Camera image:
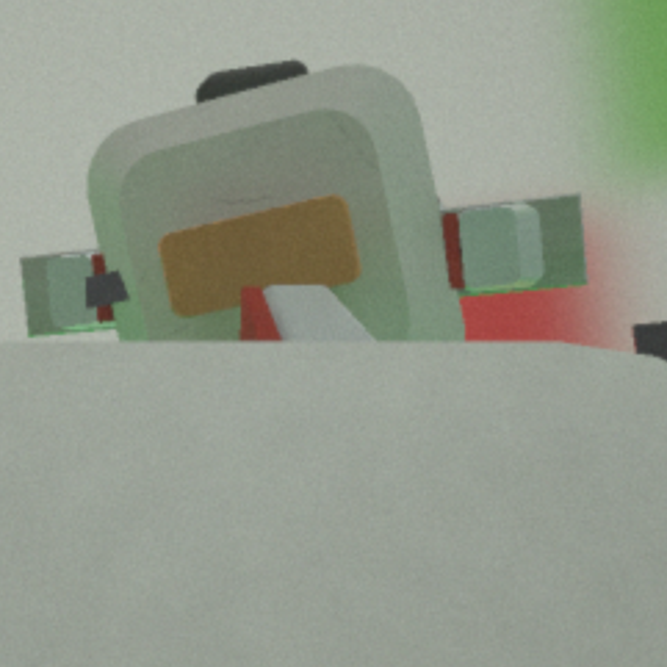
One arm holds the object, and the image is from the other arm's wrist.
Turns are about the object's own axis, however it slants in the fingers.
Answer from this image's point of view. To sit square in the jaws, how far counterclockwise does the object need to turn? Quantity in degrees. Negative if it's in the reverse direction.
-6
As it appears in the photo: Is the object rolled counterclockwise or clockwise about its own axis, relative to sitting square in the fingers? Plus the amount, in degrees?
Counterclockwise, 6 degrees
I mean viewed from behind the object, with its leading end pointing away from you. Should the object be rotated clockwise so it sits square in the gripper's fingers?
No
